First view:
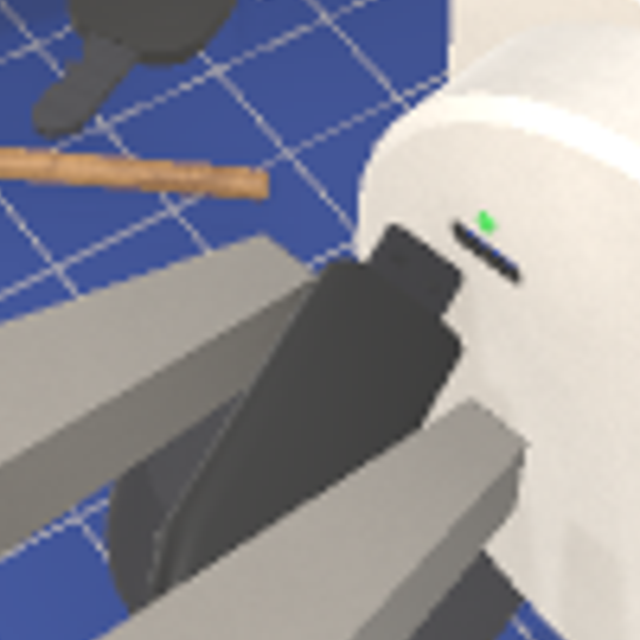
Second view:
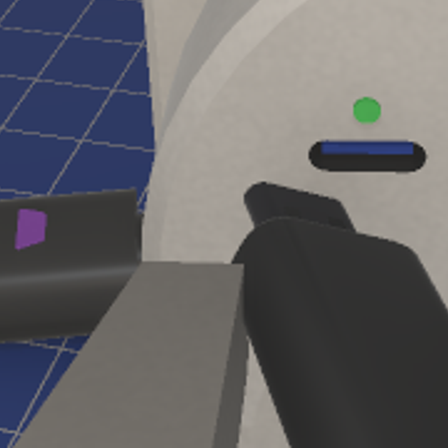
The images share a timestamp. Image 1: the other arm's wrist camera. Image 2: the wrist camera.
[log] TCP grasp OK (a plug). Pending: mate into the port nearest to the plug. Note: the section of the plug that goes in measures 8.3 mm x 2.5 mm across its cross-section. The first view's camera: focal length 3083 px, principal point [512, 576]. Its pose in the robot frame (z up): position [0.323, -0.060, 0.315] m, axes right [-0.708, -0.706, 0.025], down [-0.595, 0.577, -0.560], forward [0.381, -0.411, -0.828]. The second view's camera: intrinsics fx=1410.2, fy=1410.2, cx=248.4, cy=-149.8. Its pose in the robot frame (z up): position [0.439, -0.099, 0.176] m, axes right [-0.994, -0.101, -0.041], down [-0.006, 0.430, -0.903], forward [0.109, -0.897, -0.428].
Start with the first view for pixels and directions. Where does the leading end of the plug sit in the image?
[426, 252]

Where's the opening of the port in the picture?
[486, 253]

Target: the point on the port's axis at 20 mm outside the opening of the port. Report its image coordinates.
[320, 384]

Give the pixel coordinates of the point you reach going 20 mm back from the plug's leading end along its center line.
[327, 420]

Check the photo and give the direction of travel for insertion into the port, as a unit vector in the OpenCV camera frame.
[0.69, -0.59, 0.42]

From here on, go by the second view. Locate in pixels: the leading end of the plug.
[293, 202]

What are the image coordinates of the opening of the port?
[367, 156]

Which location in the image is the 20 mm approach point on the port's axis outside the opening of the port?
[366, 362]

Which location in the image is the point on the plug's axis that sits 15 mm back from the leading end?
[362, 349]

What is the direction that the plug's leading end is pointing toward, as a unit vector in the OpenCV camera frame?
[-0.27, -0.41, 0.87]

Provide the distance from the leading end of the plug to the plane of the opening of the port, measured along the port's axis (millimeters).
1.9

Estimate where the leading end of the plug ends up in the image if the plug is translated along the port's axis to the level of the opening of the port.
[294, 185]

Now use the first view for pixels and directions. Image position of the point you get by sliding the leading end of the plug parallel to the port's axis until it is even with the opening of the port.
[441, 240]

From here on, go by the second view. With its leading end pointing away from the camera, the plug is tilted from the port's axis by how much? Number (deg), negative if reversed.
0.5

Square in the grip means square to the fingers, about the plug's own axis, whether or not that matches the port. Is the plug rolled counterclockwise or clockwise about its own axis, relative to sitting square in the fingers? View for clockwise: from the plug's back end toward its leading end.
clockwise

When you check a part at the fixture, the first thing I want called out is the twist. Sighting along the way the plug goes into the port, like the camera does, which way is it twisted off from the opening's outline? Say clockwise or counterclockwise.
clockwise

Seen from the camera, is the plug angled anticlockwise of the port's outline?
No

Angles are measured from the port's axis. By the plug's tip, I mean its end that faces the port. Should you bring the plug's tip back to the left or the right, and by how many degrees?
The right, 20.0°

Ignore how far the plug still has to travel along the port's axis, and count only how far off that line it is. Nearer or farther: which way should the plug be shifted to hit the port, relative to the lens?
Nearer

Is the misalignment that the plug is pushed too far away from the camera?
Yes

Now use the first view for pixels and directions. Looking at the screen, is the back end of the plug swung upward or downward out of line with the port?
downward

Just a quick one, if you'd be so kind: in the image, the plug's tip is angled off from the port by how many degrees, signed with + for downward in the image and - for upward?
-17.5°
